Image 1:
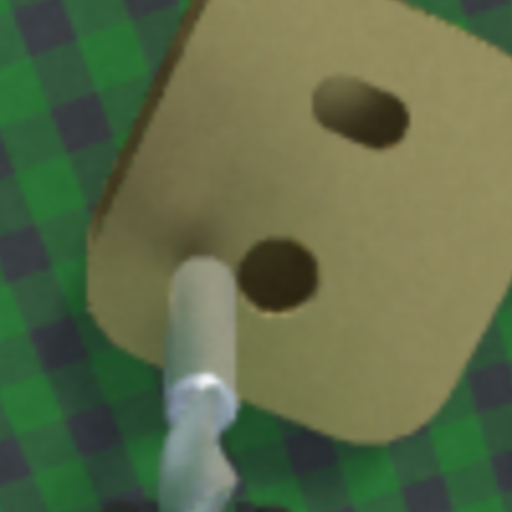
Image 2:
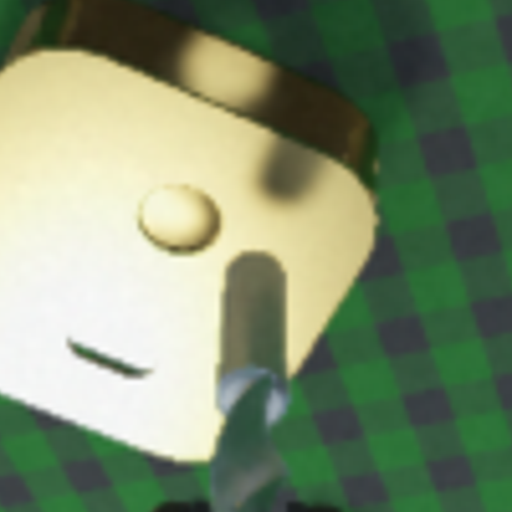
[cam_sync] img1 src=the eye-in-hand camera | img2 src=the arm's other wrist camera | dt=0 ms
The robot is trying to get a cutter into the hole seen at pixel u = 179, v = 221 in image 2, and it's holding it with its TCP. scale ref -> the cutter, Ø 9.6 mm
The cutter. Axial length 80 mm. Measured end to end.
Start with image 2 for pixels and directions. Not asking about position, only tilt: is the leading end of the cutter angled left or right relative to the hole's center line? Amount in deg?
3° left
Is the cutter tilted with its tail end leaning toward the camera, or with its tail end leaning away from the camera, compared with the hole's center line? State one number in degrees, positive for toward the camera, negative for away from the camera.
10
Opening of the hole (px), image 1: [278, 277]
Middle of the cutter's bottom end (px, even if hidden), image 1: [203, 283]
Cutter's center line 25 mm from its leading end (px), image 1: [200, 367]
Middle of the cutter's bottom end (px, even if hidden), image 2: [254, 275]
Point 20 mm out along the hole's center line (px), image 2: [161, 298]
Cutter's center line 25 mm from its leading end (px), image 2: [252, 359]
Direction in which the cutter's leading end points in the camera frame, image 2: [0.00, -0.53, 0.85]
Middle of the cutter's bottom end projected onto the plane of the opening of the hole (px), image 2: [260, 238]
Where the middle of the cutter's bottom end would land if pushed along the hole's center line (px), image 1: [198, 263]
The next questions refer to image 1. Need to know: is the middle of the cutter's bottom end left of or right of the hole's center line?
Left
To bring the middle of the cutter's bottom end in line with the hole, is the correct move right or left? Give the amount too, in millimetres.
11.3 mm right
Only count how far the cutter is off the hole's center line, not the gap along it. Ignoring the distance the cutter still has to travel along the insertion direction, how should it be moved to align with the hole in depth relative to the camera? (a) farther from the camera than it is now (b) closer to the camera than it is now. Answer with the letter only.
a
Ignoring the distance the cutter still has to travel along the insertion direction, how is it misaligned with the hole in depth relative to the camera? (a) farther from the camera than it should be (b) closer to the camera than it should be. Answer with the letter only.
b
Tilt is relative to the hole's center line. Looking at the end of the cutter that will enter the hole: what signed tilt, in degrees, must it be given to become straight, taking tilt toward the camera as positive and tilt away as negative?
-7°
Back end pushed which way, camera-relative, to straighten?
Toward the camera.
